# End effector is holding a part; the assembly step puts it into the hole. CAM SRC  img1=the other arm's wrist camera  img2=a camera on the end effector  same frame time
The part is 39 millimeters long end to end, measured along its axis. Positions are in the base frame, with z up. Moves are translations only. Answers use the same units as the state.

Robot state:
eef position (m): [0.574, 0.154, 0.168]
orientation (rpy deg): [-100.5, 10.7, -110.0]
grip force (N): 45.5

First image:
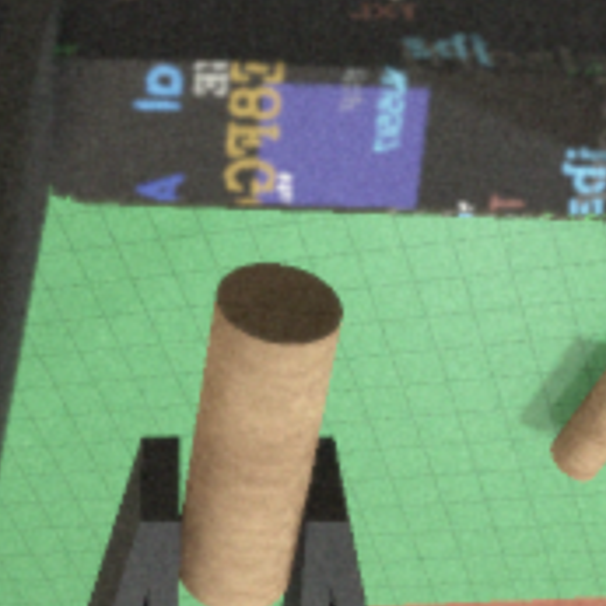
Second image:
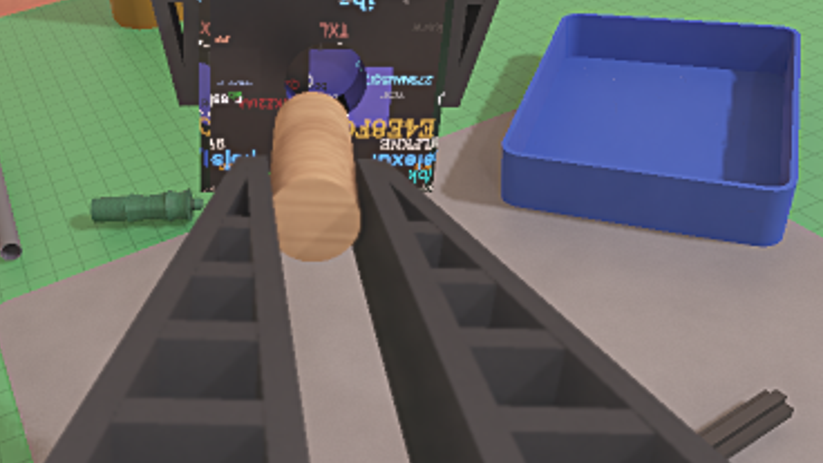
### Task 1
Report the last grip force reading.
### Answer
45.5 N
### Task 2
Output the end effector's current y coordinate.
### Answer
0.154
